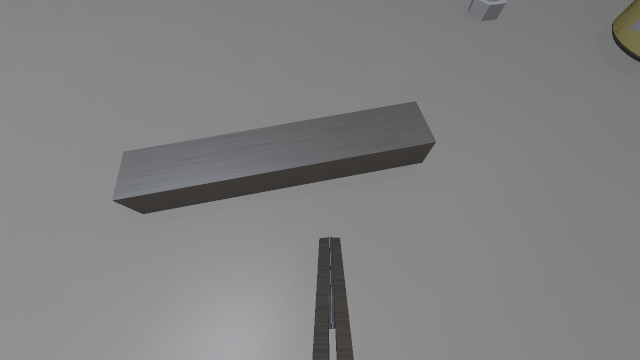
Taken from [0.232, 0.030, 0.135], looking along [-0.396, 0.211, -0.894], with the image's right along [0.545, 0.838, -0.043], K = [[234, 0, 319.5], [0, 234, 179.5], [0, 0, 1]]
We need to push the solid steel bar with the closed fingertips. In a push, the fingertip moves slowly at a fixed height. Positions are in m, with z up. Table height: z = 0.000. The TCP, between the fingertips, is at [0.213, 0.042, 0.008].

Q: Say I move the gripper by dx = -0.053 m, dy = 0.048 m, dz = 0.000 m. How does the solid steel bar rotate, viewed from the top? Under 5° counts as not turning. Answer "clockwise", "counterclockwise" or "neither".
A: counterclockwise
